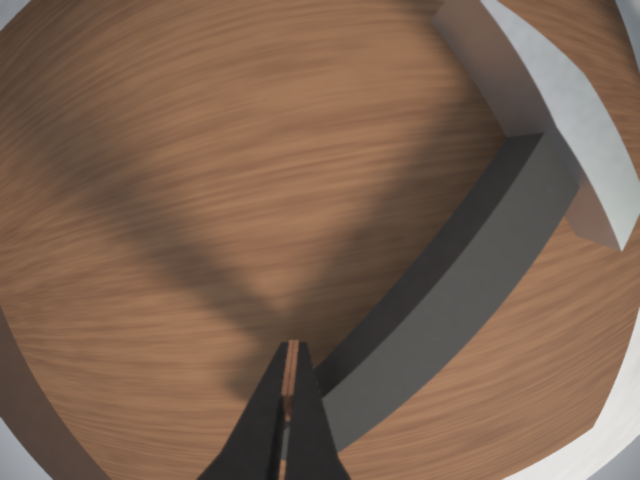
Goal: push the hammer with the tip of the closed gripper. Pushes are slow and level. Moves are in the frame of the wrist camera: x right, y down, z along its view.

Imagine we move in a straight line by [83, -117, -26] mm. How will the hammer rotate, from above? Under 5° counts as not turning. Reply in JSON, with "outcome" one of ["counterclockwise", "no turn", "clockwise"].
{"outcome": "clockwise"}

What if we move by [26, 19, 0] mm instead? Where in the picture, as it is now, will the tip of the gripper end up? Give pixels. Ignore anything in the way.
[361, 395]

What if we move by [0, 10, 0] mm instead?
[295, 375]

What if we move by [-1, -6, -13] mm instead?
[289, 349]
